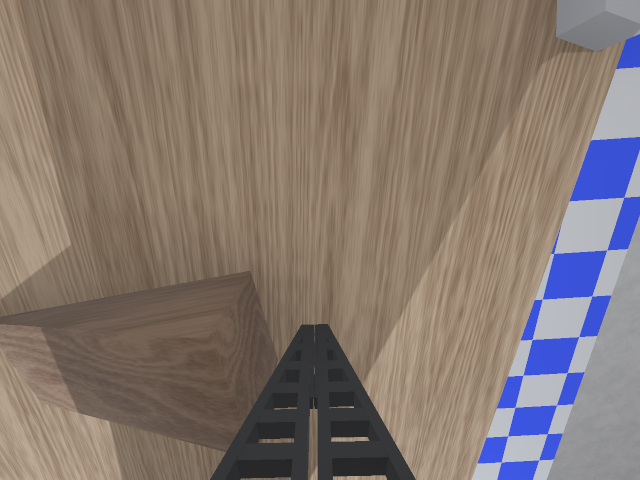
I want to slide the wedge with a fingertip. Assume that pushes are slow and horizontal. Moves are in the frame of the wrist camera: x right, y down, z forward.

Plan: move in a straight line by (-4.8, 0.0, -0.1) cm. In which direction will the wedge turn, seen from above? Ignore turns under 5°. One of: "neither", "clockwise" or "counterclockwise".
counterclockwise

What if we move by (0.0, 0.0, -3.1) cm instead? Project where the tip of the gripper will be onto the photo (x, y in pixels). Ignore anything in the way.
(312, 374)

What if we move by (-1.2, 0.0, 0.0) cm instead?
(283, 329)
